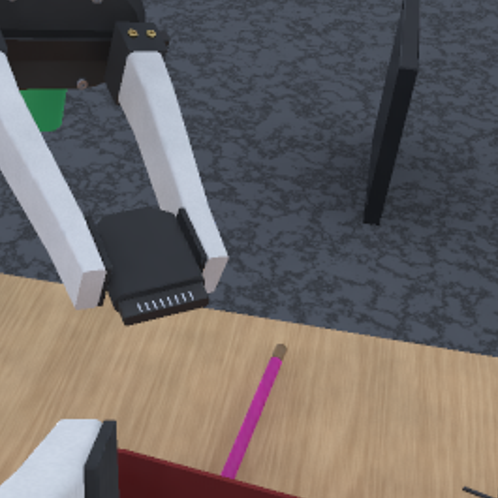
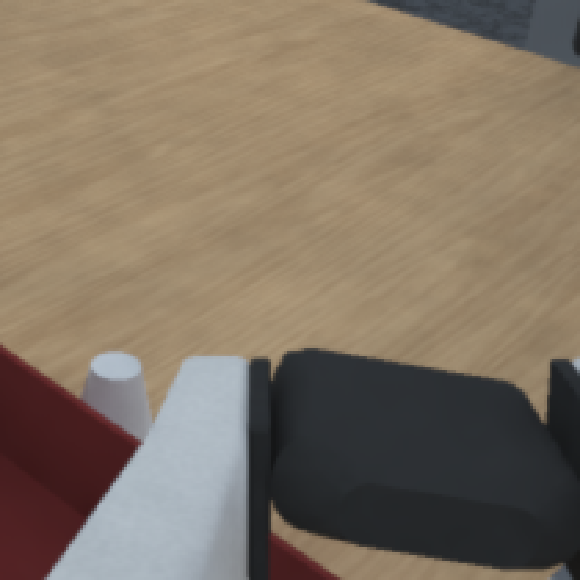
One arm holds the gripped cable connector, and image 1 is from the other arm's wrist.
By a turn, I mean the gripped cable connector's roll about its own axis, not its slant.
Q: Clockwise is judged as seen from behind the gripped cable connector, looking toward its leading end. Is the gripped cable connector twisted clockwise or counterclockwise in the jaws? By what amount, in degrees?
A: clockwise, 10.0°

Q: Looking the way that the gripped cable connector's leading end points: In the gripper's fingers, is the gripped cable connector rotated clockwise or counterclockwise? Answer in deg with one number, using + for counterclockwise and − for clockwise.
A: -10.0

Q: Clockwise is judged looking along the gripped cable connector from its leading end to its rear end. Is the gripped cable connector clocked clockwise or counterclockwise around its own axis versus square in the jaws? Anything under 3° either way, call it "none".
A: counterclockwise

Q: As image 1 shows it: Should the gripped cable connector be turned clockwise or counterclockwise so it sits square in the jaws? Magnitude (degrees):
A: clockwise, 10.0°
